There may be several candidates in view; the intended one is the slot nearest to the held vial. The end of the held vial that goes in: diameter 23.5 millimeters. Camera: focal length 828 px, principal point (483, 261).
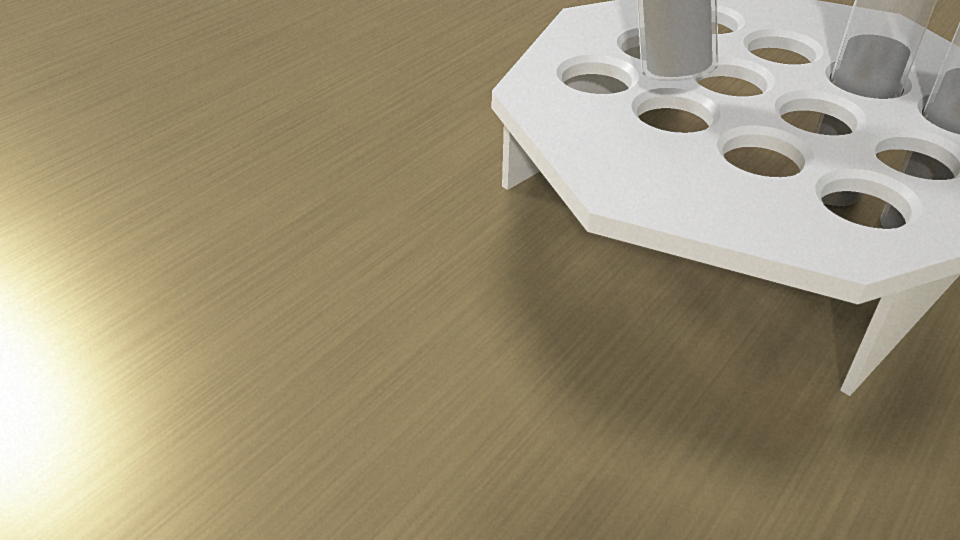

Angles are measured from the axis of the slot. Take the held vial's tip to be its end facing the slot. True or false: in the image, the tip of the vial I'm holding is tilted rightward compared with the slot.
True
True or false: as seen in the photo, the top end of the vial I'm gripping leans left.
True
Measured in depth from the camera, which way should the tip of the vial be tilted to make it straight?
Away from the camera
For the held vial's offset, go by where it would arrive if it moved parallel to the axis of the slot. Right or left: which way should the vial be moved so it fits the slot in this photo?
right
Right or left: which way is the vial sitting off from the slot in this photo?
left
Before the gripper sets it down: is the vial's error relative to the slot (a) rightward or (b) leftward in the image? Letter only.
b
